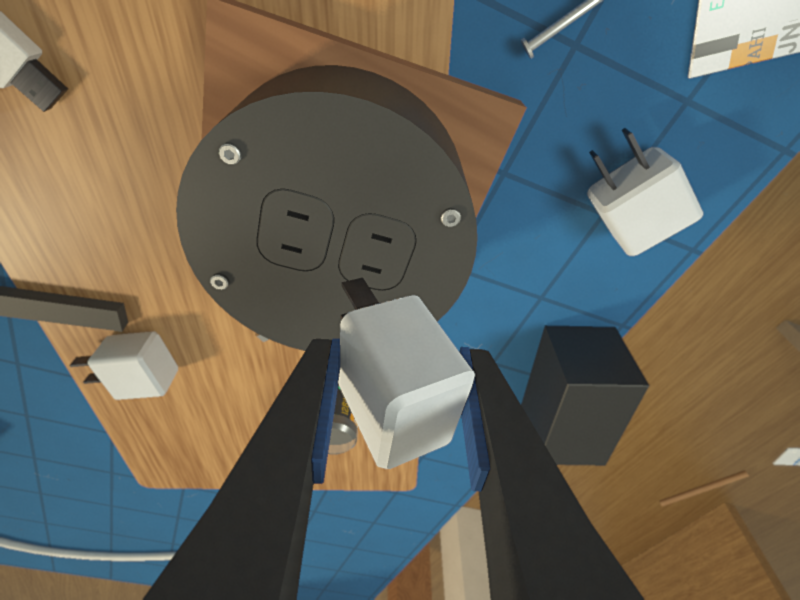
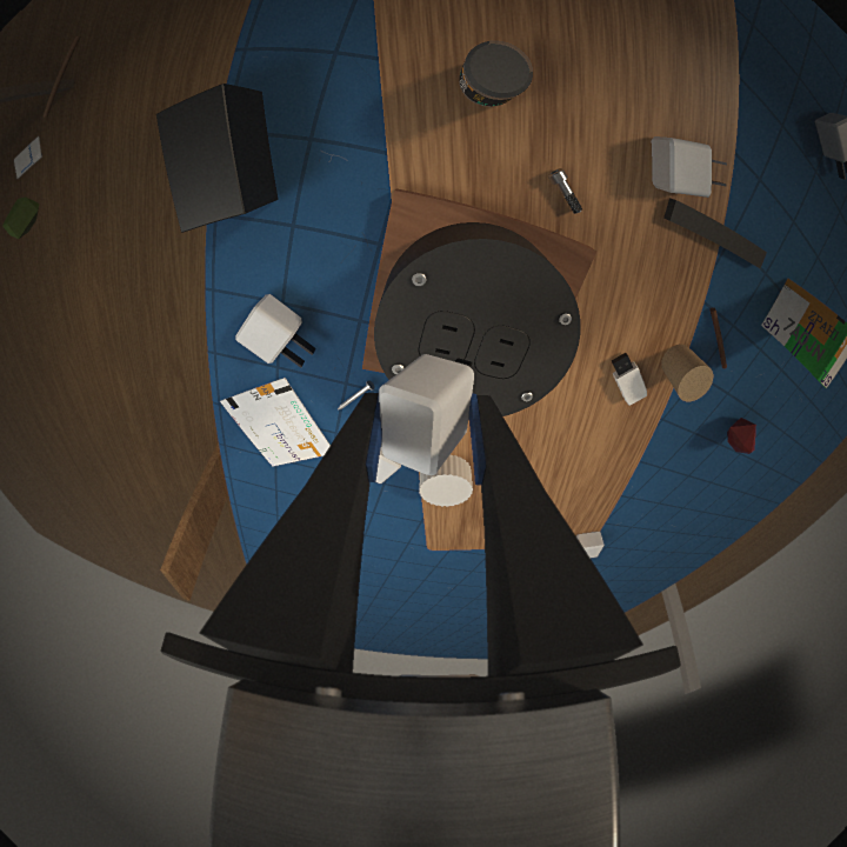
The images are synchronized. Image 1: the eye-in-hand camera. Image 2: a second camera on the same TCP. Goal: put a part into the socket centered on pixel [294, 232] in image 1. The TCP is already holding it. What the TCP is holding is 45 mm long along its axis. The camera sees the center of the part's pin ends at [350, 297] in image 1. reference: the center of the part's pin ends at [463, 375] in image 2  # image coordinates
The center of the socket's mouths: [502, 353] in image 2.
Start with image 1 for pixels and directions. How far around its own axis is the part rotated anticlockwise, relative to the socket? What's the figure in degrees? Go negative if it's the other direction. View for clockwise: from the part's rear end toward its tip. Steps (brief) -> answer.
Across its tip, its midline runs from [340, 300] to [361, 294]
Matched to the socket, that would run from [340, 298] to [360, 296]
So it's rolled about 12° anticlockwise
Answer: 12
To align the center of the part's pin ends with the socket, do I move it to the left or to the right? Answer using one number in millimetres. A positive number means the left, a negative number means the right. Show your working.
Tip at [350, 297], socket at [294, 232]
Gap along the axis ≈ 26.2 mm
Pushed straight in, it lands at [357, 249]
Its miss has a component of 65.2 px to the right
Scale that way ≈ 3.1 px/mm
Offset = 65.2 / 3.1 = 21.0 mm
Answer: 21.0
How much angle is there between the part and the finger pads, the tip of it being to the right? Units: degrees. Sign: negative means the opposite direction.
-27
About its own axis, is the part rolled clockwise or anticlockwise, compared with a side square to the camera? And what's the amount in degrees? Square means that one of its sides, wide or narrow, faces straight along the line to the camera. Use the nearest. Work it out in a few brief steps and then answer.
Across its tip, its midline runs from [340, 300] to [361, 294]
Square to the camera, that would run from [341, 303] to [360, 291]
So it's rolled about 23° clockwise
Answer: Clockwise, 23°
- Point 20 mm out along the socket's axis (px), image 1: [281, 266]
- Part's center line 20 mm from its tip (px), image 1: [380, 347]
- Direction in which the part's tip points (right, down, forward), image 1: [-0.45, -0.65, 0.61]
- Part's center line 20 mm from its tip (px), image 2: [441, 397]
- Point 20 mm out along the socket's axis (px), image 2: [508, 377]
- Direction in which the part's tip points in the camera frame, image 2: [0.48, -0.53, 0.70]
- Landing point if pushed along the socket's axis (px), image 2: [459, 342]
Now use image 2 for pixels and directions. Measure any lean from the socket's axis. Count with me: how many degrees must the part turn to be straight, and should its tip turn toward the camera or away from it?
14 degrees, toward the camera.
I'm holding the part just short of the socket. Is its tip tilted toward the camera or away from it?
Away from the camera.
